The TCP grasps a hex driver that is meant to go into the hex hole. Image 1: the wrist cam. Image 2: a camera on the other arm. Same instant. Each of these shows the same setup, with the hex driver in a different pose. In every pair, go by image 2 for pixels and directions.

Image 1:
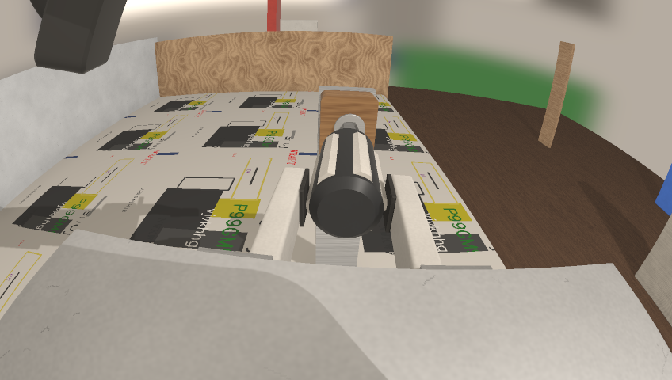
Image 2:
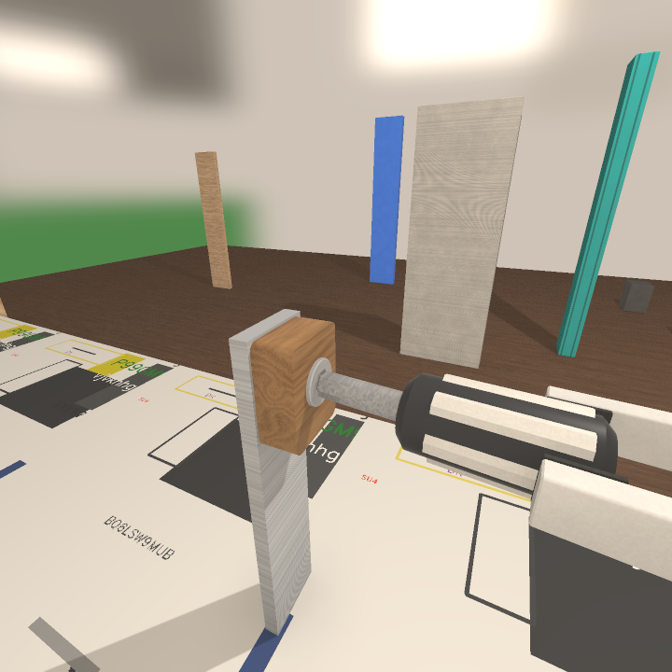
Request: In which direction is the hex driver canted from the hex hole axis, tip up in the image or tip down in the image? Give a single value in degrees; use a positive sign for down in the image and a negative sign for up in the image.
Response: -3

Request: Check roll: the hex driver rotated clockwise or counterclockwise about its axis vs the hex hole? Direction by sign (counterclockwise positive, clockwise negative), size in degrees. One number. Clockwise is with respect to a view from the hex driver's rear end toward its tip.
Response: -1

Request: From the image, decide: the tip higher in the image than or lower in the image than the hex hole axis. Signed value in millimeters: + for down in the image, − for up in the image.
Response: 0.3

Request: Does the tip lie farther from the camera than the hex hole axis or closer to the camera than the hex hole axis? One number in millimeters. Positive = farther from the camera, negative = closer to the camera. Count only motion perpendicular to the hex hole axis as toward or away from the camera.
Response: -1.3

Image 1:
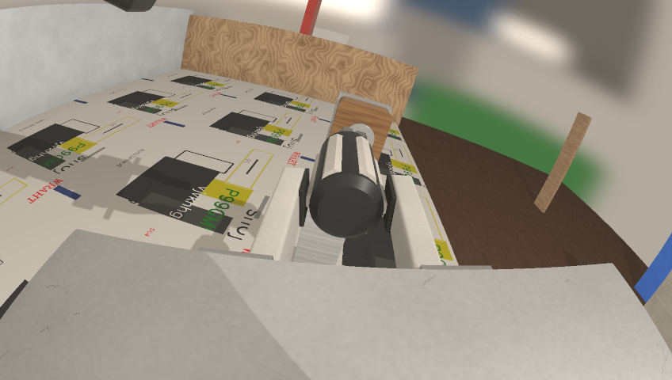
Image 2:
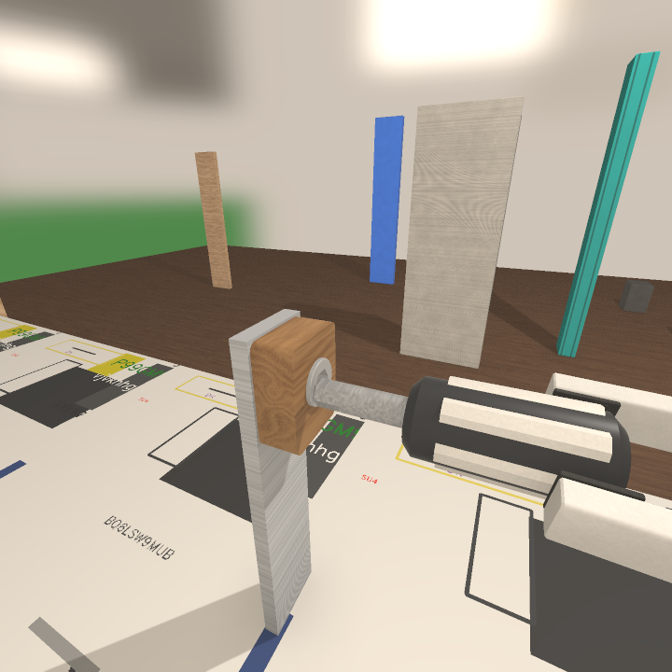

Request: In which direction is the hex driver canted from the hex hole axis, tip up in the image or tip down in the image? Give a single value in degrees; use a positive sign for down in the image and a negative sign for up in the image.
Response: 0

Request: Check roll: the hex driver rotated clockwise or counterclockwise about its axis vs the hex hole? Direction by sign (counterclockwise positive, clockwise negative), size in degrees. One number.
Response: 3

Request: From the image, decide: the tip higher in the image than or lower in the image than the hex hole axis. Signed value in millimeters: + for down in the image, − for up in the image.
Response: 3.4

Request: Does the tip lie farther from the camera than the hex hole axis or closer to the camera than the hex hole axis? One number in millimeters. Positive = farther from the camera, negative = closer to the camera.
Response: -7.8

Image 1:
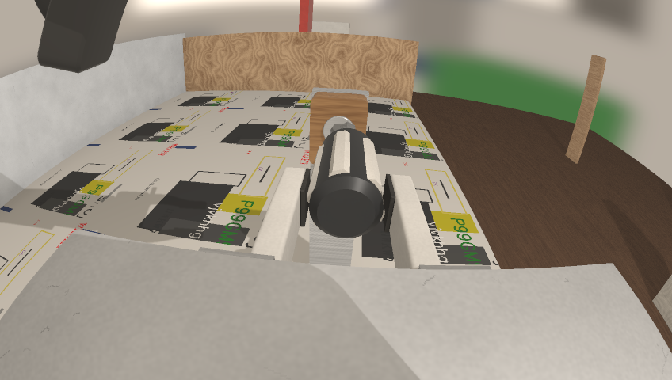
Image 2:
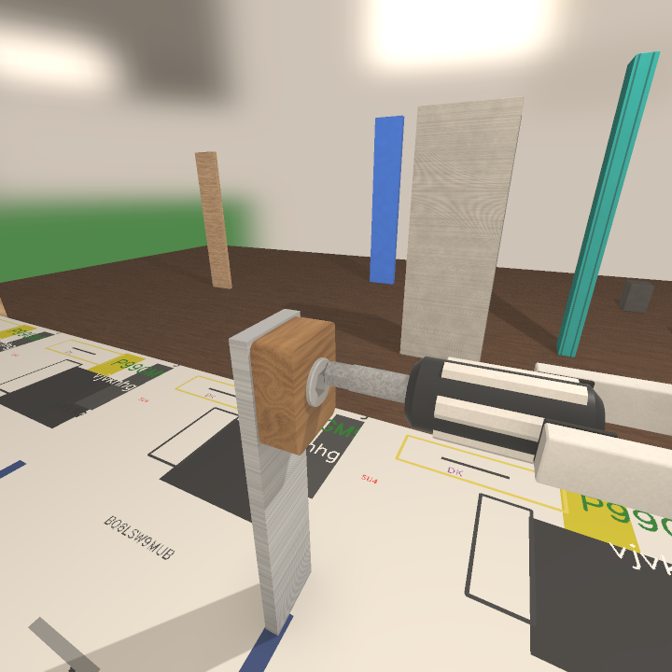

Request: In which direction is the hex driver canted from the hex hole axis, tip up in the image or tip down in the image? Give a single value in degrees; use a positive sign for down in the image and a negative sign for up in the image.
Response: 0

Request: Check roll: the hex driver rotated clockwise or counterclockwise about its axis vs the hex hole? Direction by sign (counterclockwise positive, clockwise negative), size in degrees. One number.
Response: -23

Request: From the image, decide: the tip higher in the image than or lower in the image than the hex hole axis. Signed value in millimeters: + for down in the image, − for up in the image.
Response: -4.2

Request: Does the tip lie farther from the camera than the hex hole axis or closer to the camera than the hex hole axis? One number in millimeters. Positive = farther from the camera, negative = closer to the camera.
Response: 3.3

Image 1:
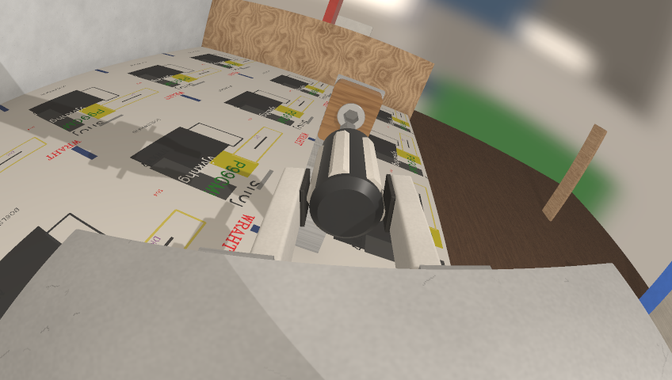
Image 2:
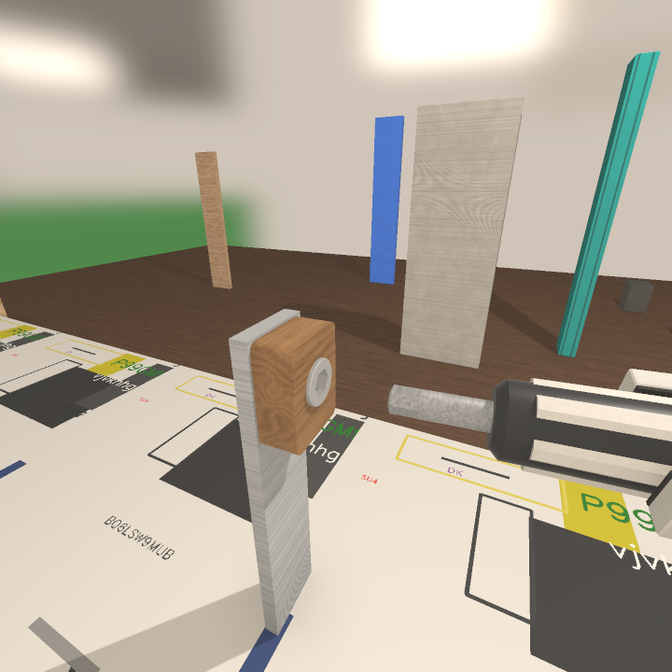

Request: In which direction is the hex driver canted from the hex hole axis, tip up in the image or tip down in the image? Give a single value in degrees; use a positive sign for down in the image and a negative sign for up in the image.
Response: 3

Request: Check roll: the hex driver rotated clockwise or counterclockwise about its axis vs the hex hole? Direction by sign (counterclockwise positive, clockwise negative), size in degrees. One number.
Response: -6

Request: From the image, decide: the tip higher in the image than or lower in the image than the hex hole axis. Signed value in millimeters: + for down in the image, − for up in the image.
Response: 0.1

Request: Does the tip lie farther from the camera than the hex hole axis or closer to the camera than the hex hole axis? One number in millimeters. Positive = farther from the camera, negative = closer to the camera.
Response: -0.1

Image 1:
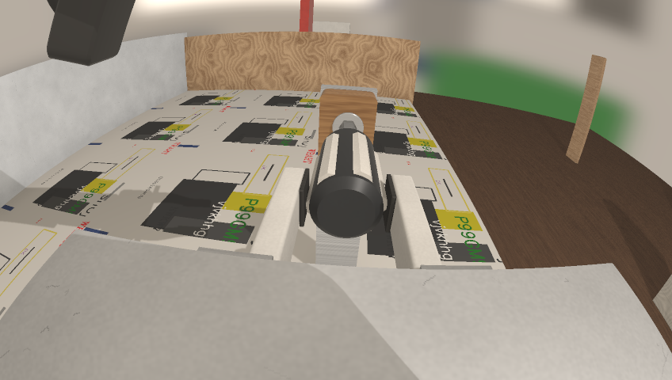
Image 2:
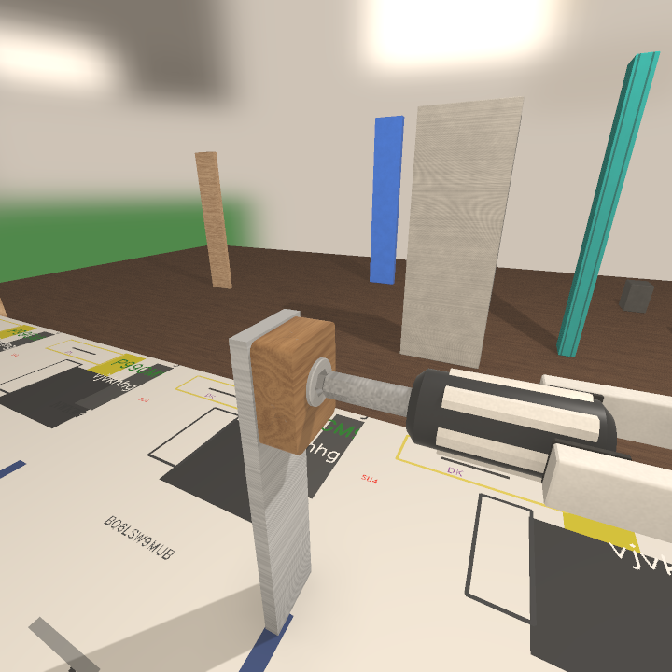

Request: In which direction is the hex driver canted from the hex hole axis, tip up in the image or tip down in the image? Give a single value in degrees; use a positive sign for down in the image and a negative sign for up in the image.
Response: 0

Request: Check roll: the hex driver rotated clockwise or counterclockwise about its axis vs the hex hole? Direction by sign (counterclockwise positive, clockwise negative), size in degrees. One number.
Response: 0

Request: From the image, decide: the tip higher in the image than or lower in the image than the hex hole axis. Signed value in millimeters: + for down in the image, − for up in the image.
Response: 0.0

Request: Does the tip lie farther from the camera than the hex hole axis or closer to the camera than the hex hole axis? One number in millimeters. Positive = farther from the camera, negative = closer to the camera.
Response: 0.0

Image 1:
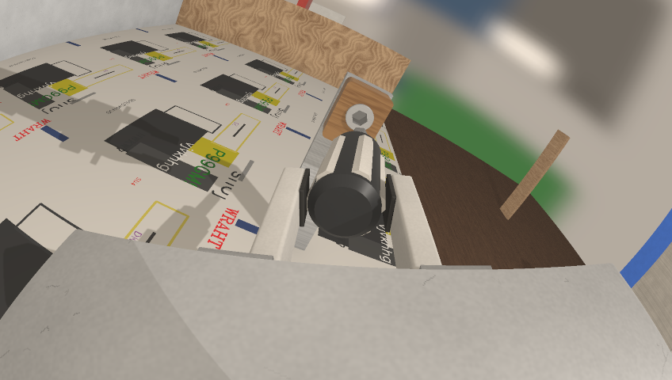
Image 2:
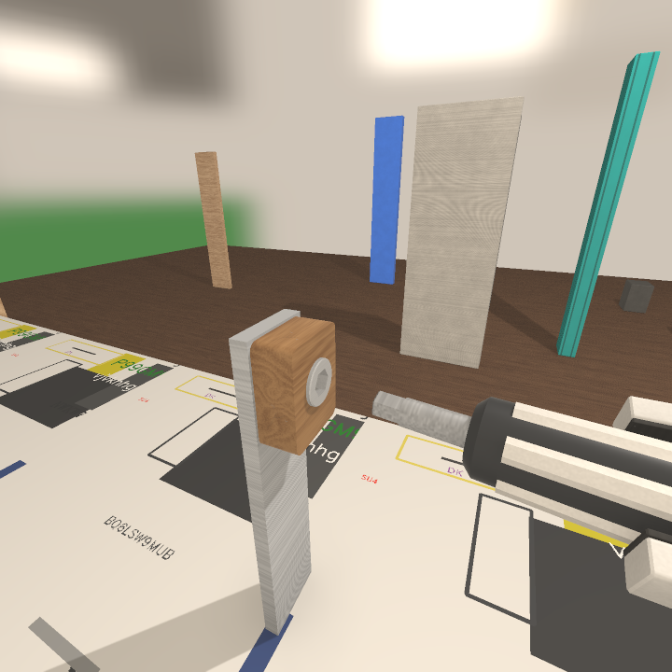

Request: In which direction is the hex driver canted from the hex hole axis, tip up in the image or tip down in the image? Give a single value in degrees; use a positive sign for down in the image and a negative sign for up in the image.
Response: -4

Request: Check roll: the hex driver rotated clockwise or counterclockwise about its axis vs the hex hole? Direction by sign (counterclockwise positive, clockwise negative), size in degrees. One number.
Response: 23

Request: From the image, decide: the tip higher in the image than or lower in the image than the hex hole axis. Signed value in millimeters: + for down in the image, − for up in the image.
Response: 2.7

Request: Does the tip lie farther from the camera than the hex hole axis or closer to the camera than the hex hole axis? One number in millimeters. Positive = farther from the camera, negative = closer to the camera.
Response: 1.8
